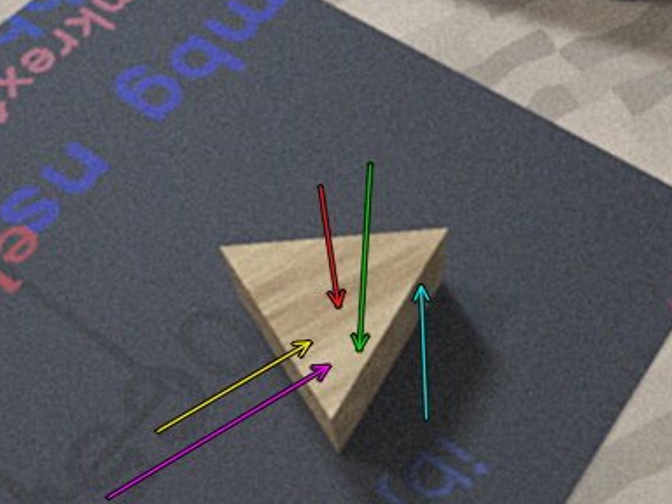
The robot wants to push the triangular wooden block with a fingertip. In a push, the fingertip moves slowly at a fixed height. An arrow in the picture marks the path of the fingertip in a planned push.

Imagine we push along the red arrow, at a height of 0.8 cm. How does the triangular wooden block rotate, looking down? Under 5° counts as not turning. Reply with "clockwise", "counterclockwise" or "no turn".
no turn
